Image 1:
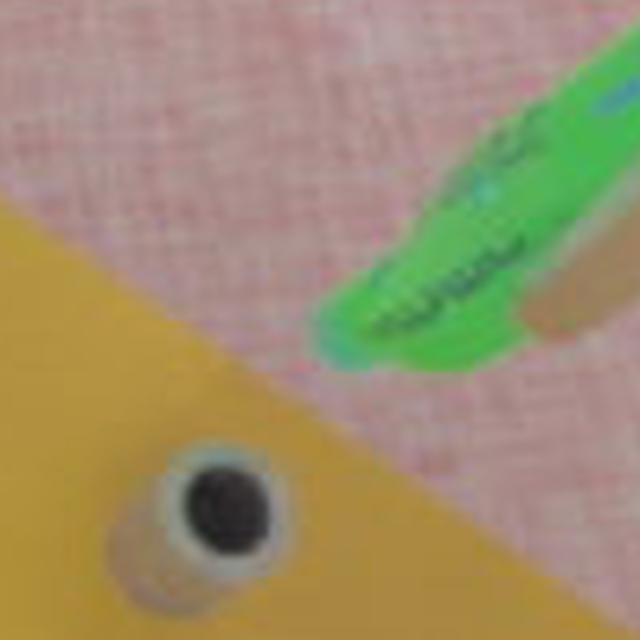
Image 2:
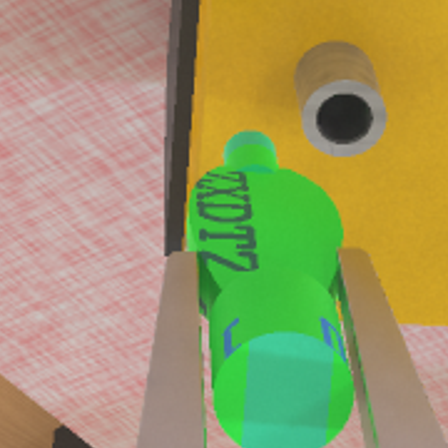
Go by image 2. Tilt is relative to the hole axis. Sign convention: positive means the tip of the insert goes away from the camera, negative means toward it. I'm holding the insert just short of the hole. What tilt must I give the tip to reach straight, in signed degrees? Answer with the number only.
-4

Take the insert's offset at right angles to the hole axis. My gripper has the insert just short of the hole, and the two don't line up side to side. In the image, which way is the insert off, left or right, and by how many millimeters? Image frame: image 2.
Left, 13.9 mm

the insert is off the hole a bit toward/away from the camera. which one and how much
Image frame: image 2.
toward, 3.1 mm
